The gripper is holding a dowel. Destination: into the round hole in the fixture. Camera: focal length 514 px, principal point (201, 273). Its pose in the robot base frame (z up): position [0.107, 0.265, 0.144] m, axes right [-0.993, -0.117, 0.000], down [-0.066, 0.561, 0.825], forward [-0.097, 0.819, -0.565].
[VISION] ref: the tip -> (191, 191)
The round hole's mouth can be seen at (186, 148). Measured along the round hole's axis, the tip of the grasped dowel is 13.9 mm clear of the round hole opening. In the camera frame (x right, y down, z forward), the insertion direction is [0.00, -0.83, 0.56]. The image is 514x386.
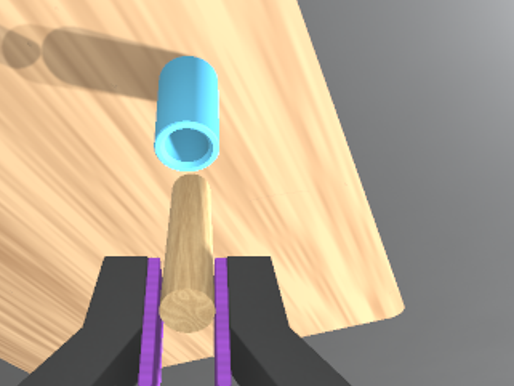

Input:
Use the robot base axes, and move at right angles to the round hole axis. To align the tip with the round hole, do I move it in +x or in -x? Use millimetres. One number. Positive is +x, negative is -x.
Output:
2
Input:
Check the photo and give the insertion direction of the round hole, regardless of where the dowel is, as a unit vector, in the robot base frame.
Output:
[0.00, 0.00, -1.00]
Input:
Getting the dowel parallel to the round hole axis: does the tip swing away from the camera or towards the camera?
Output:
towards
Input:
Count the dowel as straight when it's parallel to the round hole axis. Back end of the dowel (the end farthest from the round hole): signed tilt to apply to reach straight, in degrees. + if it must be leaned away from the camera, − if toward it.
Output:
22.0°
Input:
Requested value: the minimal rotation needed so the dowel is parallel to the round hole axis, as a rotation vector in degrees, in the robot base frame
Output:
[-22, -2, 0]
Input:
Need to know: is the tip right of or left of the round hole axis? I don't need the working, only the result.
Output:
right
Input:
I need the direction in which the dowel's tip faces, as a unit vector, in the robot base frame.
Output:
[-0.04, 0.37, -0.93]
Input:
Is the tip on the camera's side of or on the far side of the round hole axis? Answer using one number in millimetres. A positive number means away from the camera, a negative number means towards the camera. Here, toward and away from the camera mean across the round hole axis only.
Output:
3
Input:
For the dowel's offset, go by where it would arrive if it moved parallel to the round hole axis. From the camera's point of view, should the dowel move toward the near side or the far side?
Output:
Toward the near side.
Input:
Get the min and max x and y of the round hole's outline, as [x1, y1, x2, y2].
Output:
[164, 131, 208, 165]
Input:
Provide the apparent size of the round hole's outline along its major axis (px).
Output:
44
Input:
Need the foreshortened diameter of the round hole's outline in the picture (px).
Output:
34
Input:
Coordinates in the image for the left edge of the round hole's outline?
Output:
(164, 148)
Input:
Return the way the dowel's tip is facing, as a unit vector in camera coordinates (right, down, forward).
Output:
[0.00, -0.55, 0.83]
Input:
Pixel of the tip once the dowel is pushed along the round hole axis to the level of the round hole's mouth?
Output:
(191, 156)
